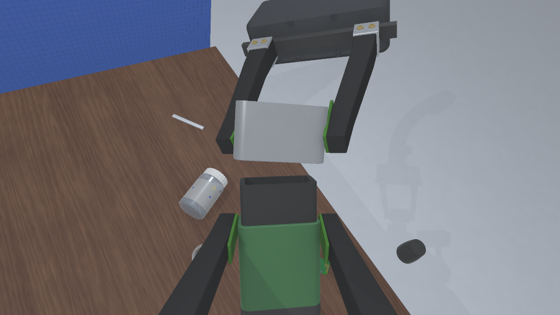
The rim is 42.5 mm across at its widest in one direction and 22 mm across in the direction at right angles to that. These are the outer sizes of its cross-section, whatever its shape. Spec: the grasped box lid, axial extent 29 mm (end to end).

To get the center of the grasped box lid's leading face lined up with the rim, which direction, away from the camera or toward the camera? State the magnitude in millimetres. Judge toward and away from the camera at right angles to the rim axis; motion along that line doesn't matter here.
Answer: Hard to tell from this view: somewhere between 3 mm away and 15 mm away. I'd look again from closer, or from another side.

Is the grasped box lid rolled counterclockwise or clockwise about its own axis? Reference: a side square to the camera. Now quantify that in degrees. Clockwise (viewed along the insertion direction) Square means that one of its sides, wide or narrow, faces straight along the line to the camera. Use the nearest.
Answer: Counterclockwise, 9°

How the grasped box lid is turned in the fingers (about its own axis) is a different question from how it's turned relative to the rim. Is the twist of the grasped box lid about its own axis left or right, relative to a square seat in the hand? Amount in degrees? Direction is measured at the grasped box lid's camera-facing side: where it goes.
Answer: Right, 28°

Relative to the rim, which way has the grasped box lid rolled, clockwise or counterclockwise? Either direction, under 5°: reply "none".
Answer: none

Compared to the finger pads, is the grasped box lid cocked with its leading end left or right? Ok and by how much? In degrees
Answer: Left, 6°

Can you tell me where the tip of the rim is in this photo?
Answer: (277, 179)

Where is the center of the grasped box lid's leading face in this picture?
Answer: (277, 158)

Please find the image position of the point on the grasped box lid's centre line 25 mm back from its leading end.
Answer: (280, 112)

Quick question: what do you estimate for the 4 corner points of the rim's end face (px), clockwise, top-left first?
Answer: (240, 177), (309, 174), (317, 182), (239, 185)

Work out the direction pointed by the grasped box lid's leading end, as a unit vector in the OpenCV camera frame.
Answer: [-0.07, 0.99, 0.13]

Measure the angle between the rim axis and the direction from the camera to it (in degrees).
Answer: 78°

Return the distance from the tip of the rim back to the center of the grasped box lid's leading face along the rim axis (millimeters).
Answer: 13 mm

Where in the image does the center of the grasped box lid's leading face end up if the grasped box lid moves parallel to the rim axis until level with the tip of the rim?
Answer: (277, 182)
